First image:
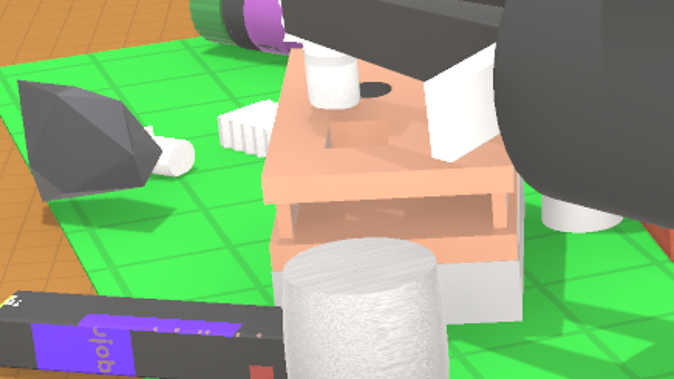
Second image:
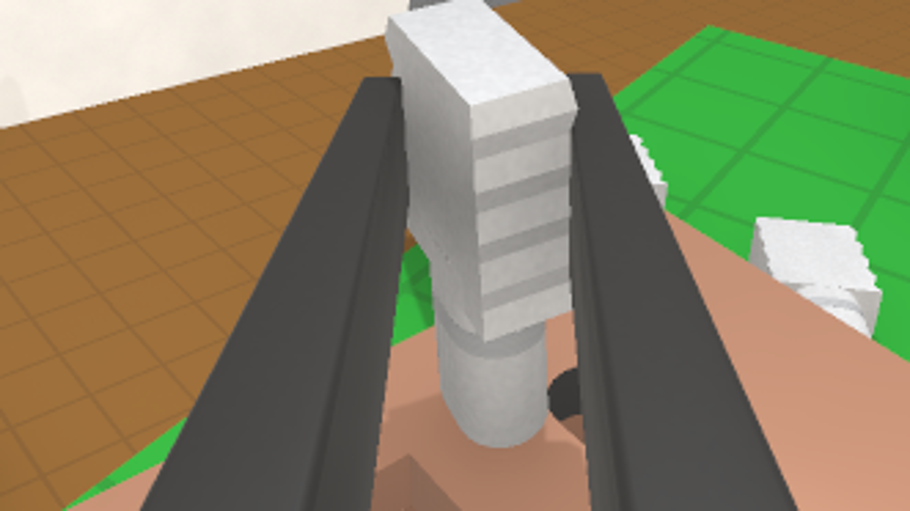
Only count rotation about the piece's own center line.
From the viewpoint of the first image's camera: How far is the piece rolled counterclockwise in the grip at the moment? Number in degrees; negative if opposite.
25
